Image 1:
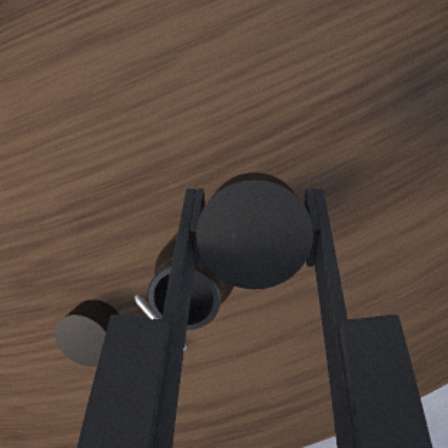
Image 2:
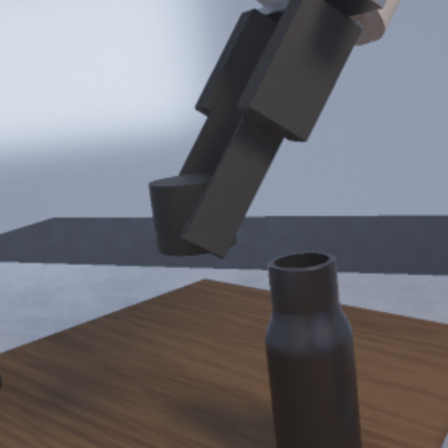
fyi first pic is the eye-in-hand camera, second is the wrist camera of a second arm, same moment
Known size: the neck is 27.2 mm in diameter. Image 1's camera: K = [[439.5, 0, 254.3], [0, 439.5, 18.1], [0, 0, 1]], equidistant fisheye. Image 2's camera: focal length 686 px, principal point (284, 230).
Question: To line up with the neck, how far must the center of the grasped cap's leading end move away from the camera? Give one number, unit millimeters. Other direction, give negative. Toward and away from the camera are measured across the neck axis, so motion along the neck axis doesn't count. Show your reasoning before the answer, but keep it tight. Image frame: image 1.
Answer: Image 1: leading end at (254, 218), neck at (183, 299)
Image 2: leading end at (197, 245), neck at (301, 260)
Let g be the gap along the axis, d the offset away from image 1's camera, and s the offset to the right in image 1
s ≈ 15.5 mm
In image 1 it looks -35.0 mm out along the axis: 0.39 g + 0.92 d - 0.11 s = -35.0
In image 2 it looks 9.9 mm out along the axis: 0.97 g + 0.04 d + 0.26 s = 9.9
Solving: g = 7.7 mm, d = -39.4 mm
=> 39.4
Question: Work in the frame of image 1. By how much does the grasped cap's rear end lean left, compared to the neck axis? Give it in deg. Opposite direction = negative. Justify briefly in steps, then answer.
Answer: Leading end at (254, 218)
20 mm back along its center line: (254, 230)
If it were straight, that would be at (254, 230)
The difference has a component of 0.1 px right
At about 3.4 px/mm, that's 0.1 / 3.4 = 0.0 mm
Its rear end leans asin(0.0 / 20) = 0° that way
=> 0
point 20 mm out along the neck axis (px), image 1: (173, 319)
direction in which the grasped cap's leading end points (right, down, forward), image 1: [0.00, 0.27, 0.96]
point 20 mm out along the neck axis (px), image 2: (296, 210)
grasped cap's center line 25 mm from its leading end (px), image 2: (190, 185)
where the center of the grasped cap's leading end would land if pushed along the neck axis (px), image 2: (200, 263)
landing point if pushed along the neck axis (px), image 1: (254, 215)
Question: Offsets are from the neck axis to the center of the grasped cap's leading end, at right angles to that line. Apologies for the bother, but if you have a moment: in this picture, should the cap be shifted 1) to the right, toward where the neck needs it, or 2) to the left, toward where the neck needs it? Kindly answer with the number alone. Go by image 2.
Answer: 1
